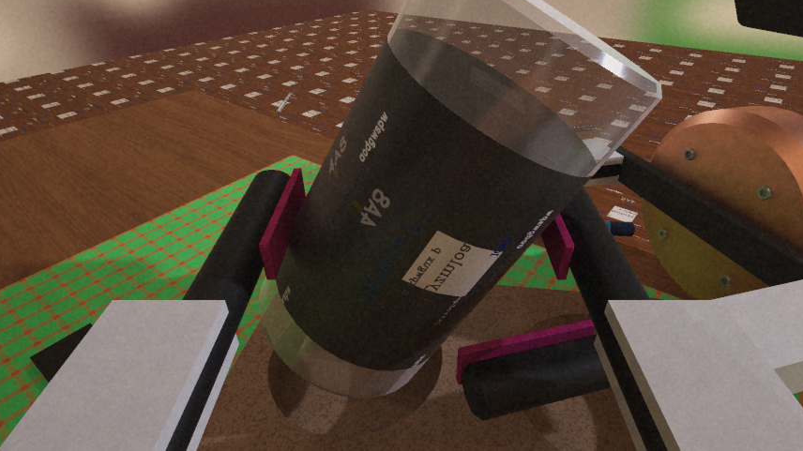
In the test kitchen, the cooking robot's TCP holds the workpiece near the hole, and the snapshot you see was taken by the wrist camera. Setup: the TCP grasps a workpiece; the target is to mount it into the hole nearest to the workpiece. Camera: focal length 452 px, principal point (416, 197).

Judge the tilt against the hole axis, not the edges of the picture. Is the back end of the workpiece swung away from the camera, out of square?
No
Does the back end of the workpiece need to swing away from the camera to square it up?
Yes
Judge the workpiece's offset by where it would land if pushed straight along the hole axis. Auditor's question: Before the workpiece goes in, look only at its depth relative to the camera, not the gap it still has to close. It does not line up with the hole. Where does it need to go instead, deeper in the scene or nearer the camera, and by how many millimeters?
Nearer the camera, 1.4 mm
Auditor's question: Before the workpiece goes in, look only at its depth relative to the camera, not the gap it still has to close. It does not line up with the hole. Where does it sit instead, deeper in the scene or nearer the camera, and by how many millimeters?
Deeper in the scene, 1.4 mm
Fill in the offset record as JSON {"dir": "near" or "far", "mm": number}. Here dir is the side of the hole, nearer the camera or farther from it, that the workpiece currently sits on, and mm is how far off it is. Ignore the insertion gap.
{"dir": "far", "mm": 1.4}
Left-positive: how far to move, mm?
-2.3 mm
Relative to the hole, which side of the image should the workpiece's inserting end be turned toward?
Right
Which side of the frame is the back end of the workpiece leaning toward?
Right
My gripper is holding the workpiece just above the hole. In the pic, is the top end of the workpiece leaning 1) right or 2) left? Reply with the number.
1
